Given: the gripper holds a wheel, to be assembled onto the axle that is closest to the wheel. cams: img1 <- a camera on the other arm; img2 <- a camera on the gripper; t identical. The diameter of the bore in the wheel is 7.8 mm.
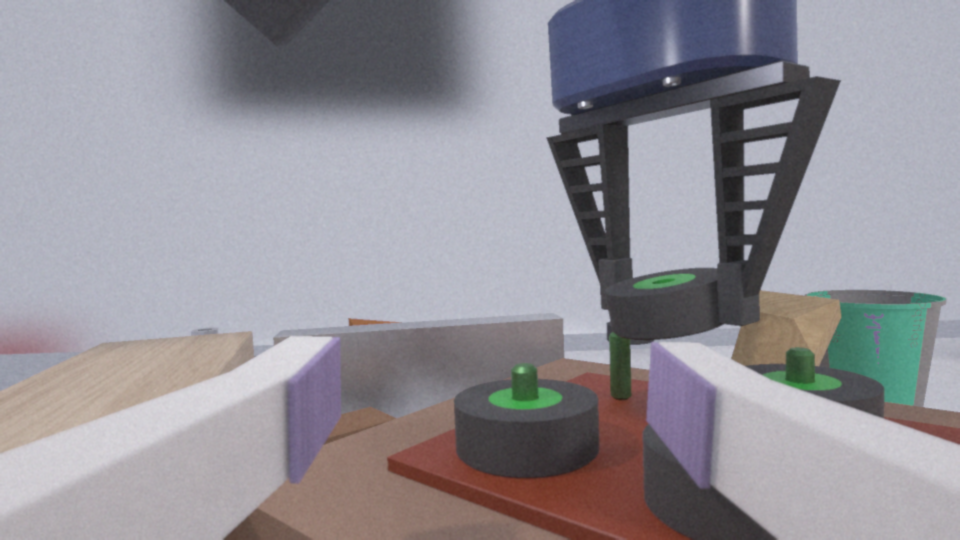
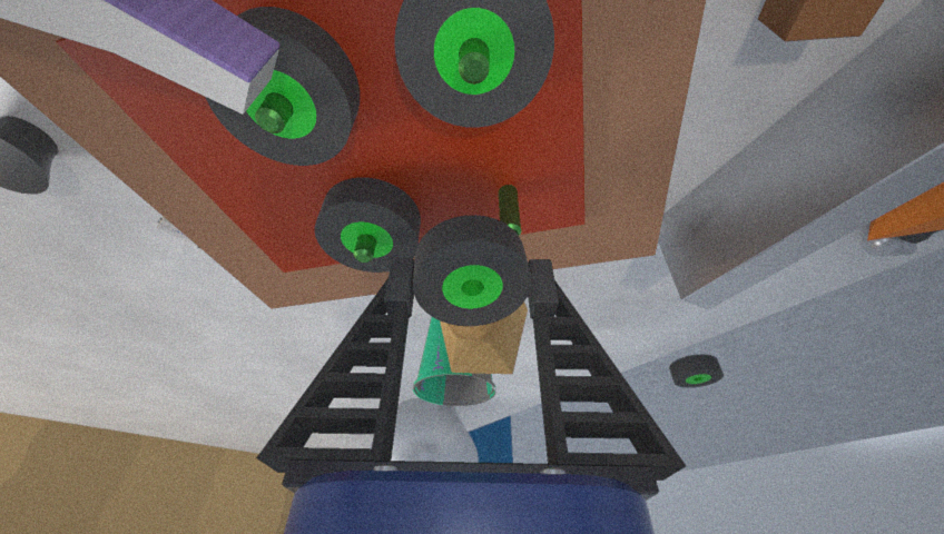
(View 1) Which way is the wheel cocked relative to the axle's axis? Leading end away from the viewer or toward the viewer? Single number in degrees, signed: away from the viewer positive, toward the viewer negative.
5
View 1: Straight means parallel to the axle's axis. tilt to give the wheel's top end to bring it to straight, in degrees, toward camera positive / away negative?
-5°
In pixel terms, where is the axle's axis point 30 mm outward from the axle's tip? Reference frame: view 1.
[617, 246]
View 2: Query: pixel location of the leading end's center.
[469, 259]
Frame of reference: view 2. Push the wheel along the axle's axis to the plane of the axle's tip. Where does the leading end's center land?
[469, 252]
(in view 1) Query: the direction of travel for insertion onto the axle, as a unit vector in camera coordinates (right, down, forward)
[0.04, 1.00, 0.07]
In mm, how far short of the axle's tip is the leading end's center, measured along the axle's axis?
3.5 mm
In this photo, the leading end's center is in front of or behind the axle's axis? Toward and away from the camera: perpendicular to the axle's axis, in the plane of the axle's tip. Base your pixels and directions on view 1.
in front
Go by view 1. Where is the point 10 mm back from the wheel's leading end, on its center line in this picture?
[666, 294]
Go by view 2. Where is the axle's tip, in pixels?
[511, 234]
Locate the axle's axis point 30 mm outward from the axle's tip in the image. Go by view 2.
[516, 305]
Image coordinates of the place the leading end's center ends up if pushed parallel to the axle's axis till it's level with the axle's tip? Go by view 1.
[671, 333]
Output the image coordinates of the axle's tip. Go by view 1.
[619, 331]
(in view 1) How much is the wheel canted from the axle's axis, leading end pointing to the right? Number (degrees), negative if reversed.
9
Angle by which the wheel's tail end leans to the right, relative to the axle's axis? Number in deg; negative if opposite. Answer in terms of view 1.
-9
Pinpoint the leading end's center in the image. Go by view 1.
[671, 323]
